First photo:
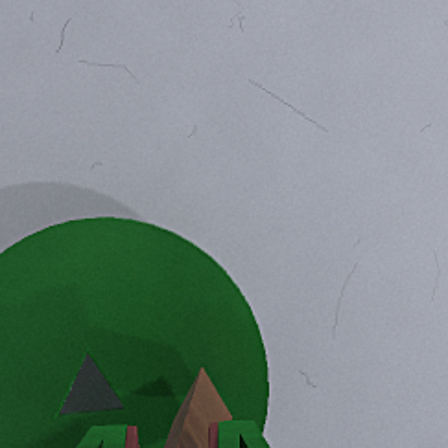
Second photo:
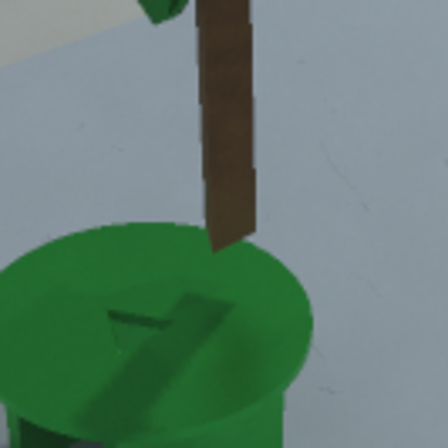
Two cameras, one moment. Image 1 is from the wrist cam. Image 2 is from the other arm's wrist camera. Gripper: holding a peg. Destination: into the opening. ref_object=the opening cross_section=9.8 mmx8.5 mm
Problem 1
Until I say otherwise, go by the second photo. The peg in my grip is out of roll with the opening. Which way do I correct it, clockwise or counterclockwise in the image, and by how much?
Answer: Counterclockwise, by 3.4°.
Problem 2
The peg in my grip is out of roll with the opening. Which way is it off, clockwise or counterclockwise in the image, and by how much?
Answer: Clockwise, by 3.4°.
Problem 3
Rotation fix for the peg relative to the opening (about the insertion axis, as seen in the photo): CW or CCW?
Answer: CCW
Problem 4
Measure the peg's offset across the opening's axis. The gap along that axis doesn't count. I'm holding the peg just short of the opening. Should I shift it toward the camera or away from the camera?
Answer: I should shift it toward the camera.
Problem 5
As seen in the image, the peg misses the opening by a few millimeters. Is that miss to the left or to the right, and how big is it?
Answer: To the right, 13.3 mm
